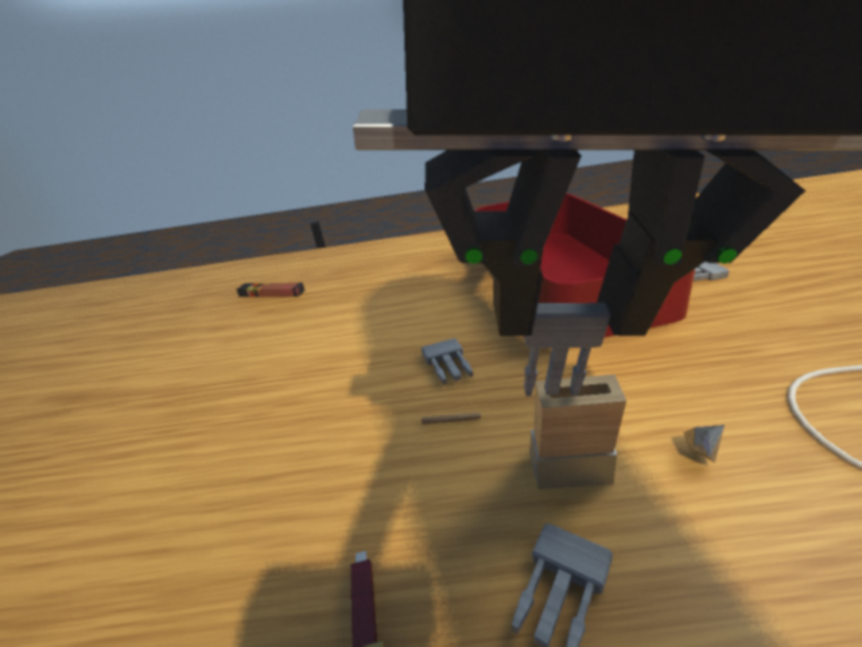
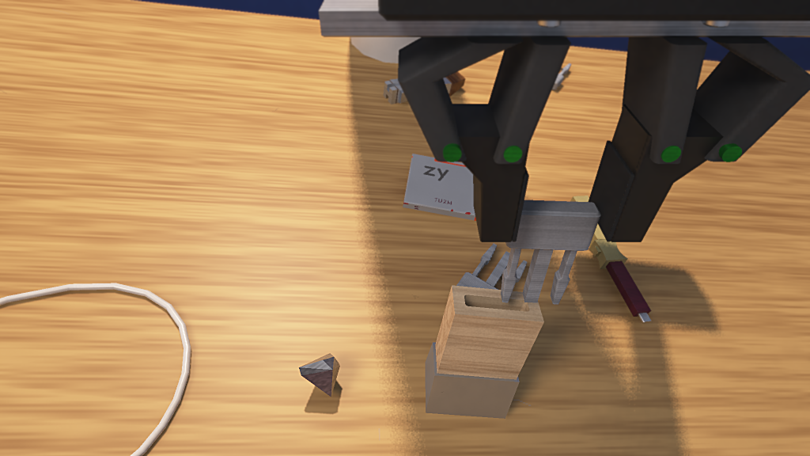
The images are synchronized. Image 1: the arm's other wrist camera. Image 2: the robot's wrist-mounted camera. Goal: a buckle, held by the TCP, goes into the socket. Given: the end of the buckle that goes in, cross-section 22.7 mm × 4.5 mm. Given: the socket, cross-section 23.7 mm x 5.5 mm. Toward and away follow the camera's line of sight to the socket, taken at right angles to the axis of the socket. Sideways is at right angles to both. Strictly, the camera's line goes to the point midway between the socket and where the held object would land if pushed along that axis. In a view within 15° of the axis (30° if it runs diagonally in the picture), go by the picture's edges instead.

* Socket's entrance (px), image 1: [579, 390]
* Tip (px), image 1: [550, 391]
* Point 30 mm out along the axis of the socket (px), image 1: [587, 335]
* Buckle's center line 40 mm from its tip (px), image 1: [568, 312]
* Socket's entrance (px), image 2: [496, 303]
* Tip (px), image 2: [529, 298]
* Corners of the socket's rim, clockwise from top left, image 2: [463, 294], [527, 300], [530, 311], [465, 306]
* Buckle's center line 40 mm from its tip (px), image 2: [555, 210]
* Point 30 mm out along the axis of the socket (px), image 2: [520, 240]
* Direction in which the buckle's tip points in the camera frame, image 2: [-0.03, 0.78, 0.63]
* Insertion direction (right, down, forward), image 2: [-0.13, 0.78, 0.62]
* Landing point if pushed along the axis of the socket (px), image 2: [527, 303]
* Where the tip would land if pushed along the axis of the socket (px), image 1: [550, 395]
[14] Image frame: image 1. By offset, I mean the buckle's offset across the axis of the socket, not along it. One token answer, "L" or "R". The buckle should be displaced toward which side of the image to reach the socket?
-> R
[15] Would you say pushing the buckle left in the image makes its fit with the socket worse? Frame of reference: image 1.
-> Yes
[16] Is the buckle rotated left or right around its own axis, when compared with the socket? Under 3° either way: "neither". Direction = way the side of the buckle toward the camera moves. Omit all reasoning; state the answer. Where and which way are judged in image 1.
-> neither
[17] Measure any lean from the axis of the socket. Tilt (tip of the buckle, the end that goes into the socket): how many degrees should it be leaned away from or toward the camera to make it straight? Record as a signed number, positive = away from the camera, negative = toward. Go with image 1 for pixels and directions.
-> 2°
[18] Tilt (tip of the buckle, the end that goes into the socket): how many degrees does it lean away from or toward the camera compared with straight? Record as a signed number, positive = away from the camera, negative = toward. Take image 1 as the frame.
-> -2°
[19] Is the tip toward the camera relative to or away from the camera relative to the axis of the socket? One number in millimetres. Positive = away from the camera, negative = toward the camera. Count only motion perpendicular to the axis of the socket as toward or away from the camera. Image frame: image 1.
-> -4.8
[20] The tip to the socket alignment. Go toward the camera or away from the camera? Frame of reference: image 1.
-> Away
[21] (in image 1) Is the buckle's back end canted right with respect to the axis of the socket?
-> Yes
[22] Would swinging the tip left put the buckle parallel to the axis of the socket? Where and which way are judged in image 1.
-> No
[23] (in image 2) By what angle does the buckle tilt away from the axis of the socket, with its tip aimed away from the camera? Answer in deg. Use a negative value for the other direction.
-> 3
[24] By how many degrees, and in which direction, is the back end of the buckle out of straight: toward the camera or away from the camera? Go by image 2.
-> 3°, toward the camera
